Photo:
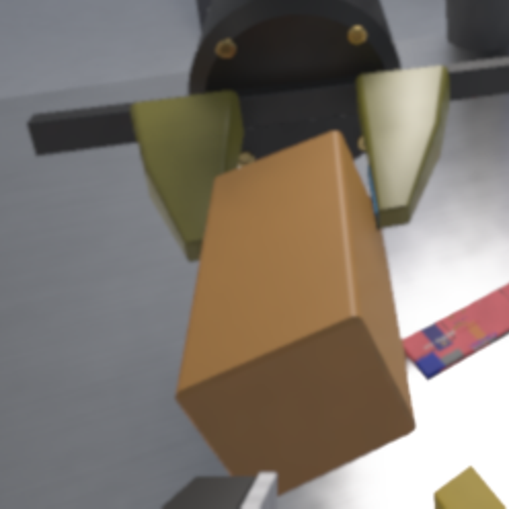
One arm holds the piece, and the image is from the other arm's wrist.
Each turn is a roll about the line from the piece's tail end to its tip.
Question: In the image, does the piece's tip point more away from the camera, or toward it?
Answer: Toward
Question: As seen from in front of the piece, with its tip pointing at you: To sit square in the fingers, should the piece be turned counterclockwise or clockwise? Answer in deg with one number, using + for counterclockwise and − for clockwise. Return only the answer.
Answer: -16
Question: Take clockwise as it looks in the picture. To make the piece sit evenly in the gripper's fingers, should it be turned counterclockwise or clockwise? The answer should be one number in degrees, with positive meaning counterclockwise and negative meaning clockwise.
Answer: -16
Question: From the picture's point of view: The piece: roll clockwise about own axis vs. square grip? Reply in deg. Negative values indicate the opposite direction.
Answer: -16
